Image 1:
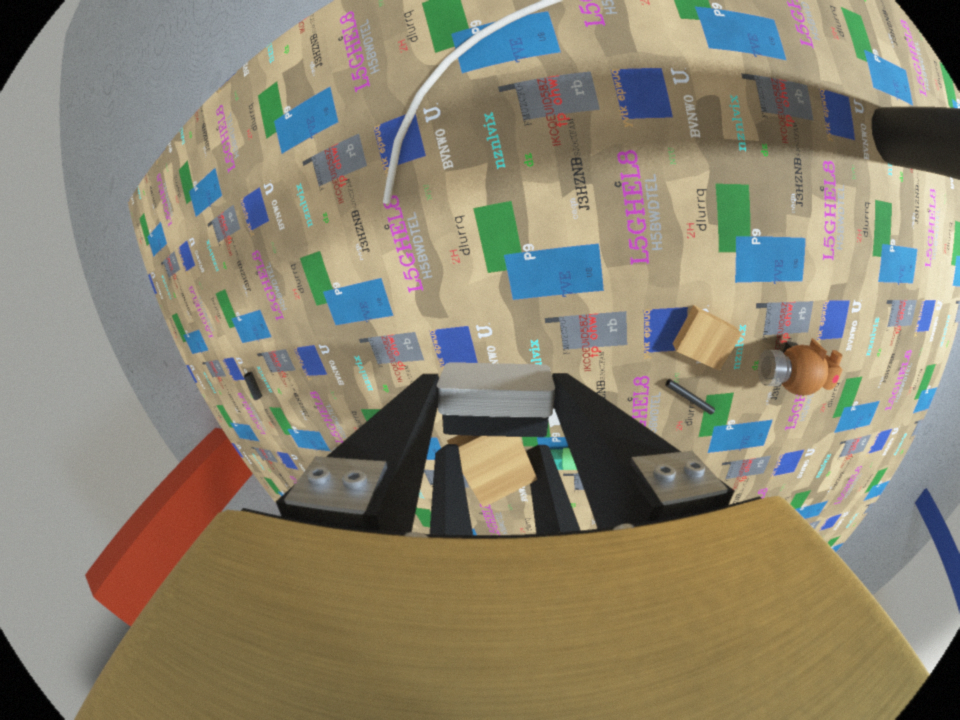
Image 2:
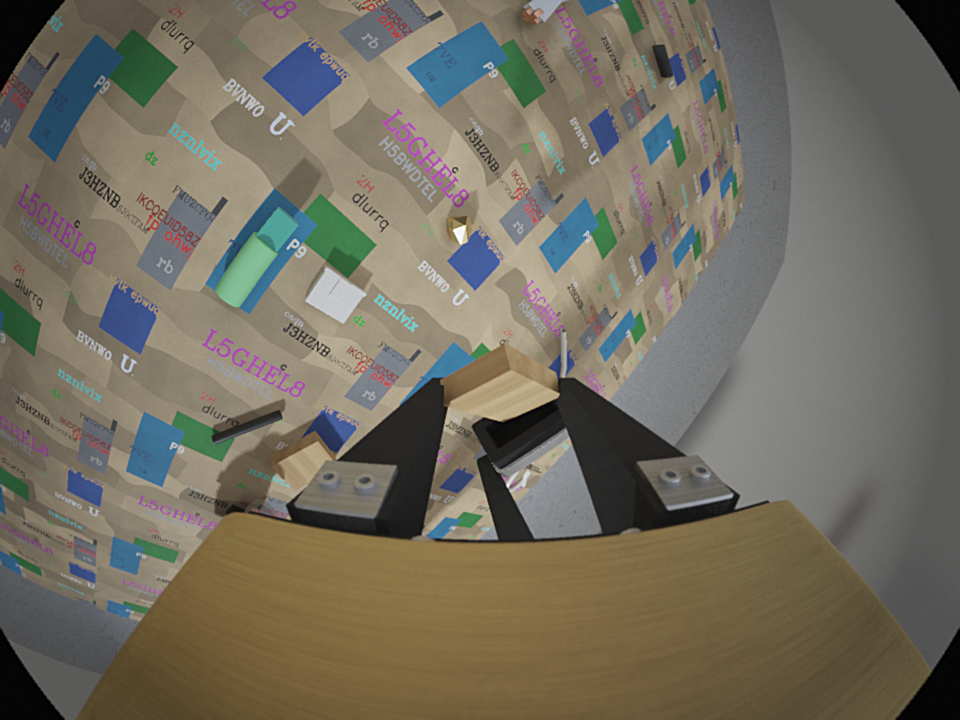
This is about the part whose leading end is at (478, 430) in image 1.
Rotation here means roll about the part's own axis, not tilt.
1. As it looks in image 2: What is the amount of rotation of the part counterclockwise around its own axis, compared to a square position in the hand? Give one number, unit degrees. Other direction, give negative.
14
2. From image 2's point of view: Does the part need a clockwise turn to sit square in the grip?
Yes
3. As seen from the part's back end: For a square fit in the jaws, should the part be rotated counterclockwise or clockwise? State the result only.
Clockwise
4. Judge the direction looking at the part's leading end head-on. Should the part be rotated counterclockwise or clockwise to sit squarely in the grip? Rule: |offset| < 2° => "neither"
Counterclockwise
